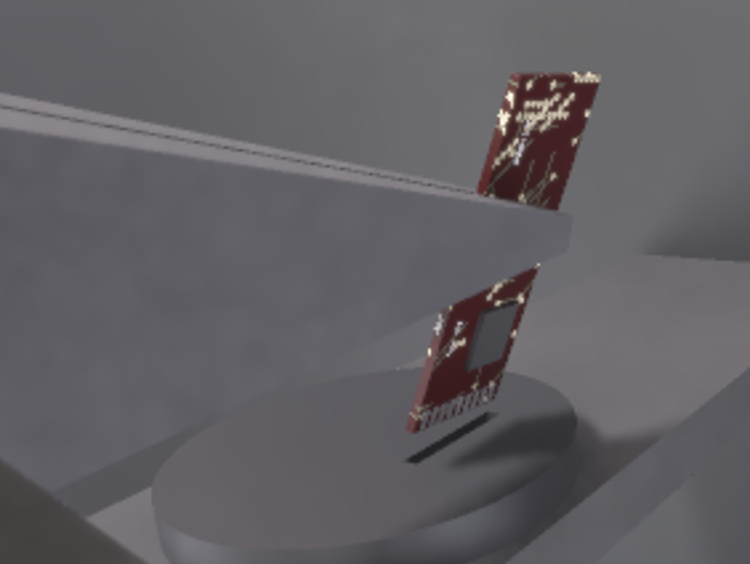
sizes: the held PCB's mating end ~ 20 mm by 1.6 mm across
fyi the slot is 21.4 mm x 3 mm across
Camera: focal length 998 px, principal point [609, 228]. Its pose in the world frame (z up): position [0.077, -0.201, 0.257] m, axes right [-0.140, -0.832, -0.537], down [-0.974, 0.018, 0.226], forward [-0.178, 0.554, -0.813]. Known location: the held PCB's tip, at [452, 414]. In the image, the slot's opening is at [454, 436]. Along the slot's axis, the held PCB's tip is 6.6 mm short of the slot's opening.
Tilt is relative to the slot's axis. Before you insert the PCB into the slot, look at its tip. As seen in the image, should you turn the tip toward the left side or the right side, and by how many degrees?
The right side, 21 degrees
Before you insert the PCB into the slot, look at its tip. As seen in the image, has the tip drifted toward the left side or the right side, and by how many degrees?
The left side, 21 degrees
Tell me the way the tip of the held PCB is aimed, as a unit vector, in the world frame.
[-0.88, 0.46, 0.10]
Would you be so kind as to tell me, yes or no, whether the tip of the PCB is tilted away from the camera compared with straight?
Yes
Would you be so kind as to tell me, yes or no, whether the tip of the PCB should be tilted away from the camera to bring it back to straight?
No
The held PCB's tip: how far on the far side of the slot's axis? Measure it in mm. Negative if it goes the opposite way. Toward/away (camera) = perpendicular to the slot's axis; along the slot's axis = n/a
-6
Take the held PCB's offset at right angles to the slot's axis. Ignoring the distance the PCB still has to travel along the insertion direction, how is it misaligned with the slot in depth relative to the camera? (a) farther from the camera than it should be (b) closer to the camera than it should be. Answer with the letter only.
b
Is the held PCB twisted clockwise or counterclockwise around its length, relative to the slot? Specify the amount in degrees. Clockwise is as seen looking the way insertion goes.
1° clockwise
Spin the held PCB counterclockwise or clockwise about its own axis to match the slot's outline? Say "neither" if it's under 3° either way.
neither
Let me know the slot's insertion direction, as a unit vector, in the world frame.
[-1.00, 0.07, 0.00]
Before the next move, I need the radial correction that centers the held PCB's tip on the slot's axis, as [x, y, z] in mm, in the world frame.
[0.3, 4.5, -4.5]
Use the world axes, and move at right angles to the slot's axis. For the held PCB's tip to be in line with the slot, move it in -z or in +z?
-z
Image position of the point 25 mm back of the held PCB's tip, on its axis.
[494, 280]
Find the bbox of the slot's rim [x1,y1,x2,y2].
[403, 411, 500, 464]
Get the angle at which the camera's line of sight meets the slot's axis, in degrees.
67
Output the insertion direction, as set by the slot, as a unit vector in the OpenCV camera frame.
[0.08, 0.97, 0.22]
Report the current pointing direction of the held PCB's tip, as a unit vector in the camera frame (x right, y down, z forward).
[-0.31, 0.89, 0.34]
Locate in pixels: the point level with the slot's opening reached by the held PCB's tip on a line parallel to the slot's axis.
[456, 451]
